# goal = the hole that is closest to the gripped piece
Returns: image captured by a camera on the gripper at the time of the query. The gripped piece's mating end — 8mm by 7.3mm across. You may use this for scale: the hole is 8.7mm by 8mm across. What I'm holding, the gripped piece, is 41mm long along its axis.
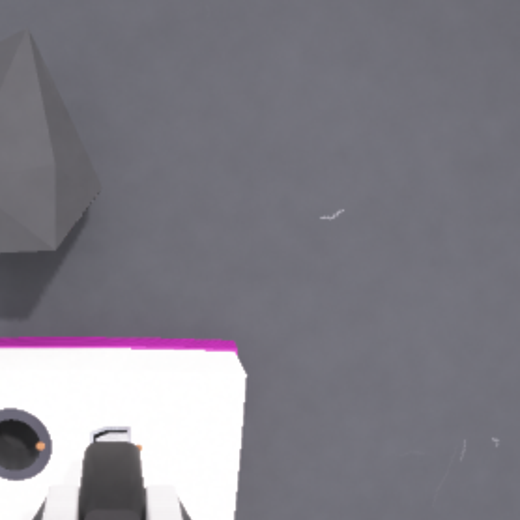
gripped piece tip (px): x=112, y=448
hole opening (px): x=110, y=446
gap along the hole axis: 1 mm
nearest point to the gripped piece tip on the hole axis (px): x=109, y=449
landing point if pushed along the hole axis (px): x=112, y=446

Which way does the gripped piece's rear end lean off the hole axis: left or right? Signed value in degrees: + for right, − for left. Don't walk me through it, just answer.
3

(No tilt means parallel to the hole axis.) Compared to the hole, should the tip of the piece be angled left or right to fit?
Right.

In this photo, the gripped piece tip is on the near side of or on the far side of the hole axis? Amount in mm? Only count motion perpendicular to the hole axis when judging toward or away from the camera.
0 mm

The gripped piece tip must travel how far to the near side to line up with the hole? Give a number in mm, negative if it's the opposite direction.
0

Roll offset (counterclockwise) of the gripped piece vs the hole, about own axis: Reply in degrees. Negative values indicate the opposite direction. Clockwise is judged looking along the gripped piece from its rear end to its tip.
0

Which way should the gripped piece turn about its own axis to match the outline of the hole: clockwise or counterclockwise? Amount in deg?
0 degrees
